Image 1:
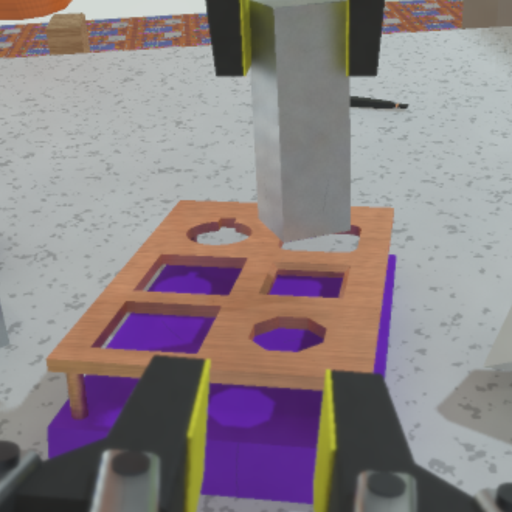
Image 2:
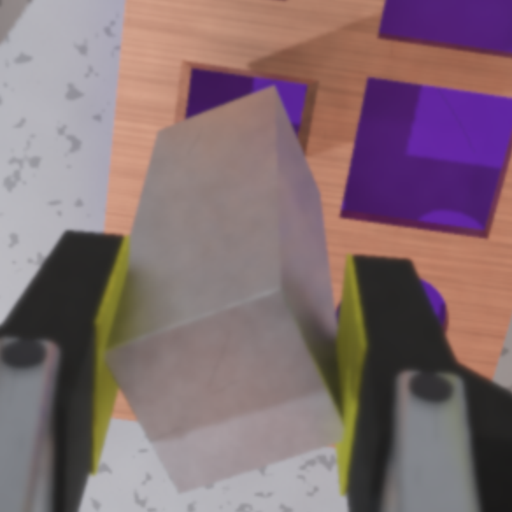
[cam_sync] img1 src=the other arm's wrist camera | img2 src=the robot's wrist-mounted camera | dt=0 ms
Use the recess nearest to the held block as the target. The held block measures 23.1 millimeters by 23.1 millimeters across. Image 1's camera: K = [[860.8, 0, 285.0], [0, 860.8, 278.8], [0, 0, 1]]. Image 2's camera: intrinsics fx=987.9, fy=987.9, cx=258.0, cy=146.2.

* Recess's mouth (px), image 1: (306, 279)
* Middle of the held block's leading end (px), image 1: (303, 224)
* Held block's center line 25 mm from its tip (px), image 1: (301, 151)
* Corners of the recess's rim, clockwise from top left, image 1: (277, 264), (344, 267), (337, 295), (265, 291)
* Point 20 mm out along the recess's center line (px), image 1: (305, 223)
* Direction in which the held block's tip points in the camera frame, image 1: [0.04, 0.90, 0.42]
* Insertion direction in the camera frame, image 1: [0.02, 0.92, 0.40]
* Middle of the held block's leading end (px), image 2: (240, 161)
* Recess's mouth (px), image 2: (241, 133)
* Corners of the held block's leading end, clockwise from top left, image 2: (157, 130), (274, 84), (320, 192), (207, 233)
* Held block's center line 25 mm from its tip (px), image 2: (236, 222)
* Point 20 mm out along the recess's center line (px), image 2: (236, 175)
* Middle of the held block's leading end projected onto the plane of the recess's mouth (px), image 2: (244, 118)
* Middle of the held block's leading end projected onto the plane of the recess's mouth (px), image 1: (304, 283)
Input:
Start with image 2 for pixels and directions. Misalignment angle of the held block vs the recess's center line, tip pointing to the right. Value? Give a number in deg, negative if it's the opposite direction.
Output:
-1
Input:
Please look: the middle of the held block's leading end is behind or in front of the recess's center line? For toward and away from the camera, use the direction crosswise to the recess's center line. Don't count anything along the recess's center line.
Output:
In front
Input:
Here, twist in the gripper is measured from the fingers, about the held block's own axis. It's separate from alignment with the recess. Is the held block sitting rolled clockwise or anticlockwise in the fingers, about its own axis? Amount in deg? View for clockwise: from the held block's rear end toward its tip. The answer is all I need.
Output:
27° anticlockwise
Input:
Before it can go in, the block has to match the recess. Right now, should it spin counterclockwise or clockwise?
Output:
clockwise
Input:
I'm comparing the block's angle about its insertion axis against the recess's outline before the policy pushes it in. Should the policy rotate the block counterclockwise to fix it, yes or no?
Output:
No.
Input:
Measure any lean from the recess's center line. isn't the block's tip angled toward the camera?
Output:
no
